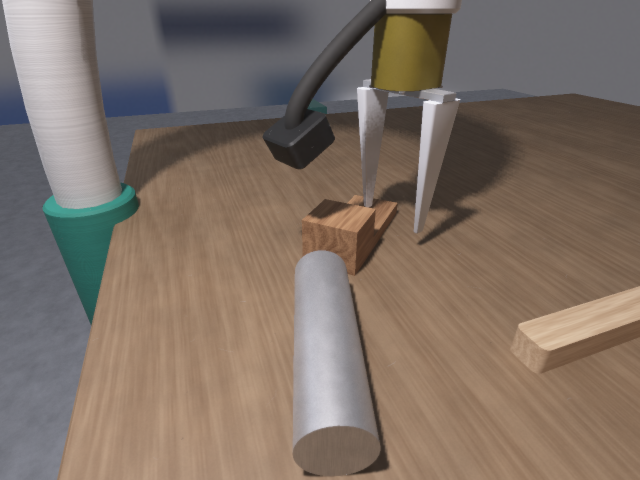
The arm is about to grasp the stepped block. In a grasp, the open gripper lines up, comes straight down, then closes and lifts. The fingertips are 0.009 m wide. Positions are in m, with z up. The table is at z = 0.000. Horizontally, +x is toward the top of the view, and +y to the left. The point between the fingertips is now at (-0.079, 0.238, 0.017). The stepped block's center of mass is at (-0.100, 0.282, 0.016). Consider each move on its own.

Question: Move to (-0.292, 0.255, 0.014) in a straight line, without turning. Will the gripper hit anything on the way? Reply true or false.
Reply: true

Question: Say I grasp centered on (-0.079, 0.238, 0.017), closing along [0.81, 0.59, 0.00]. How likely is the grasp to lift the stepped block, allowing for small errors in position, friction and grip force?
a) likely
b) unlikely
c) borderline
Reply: b

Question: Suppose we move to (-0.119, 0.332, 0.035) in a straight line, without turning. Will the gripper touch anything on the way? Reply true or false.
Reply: true
